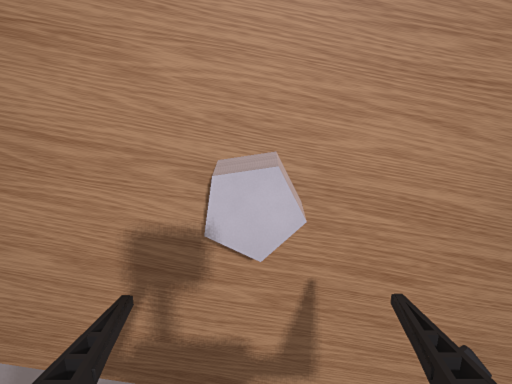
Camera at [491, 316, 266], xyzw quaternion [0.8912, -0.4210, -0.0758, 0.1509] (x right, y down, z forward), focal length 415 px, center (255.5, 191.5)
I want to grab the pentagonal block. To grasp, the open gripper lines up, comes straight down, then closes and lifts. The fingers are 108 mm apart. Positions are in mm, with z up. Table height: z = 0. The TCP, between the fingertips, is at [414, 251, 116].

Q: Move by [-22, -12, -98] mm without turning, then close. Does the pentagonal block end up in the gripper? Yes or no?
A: No

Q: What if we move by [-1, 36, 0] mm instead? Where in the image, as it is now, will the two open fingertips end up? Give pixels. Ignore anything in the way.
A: [58, 252] and [326, 250]

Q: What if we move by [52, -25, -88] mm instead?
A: [257, 181] and [438, 179]

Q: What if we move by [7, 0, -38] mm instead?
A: [163, 246] and [378, 245]

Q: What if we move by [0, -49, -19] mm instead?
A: [228, 331] and [450, 331]
